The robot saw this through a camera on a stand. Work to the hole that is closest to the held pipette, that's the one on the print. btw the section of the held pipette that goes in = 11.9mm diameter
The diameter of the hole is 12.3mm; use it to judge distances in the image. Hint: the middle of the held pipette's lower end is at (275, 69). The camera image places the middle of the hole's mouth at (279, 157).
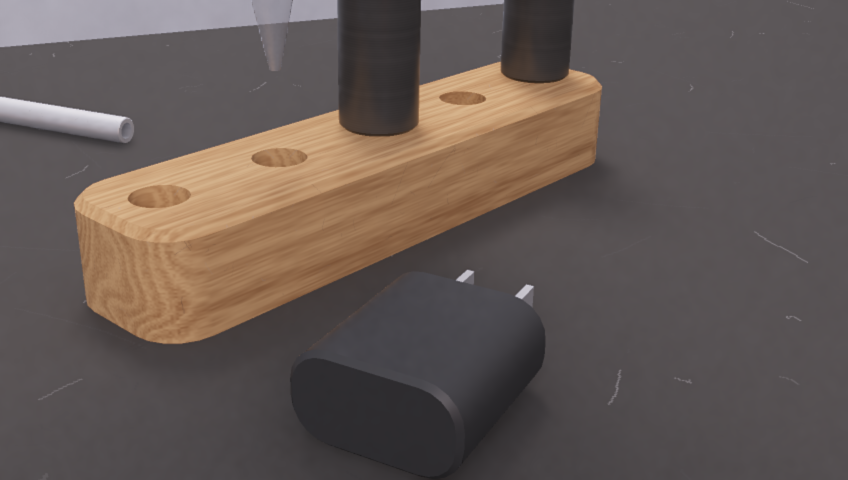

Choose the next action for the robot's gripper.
It's lined up and straight, so slide it straight in.
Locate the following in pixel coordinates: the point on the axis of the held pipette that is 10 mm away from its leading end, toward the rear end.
(273, 22)
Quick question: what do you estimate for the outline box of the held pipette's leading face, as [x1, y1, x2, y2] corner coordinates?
[269, 68, 280, 71]
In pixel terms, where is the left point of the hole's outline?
(251, 158)
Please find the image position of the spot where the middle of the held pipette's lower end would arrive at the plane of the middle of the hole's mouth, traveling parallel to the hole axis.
(278, 157)
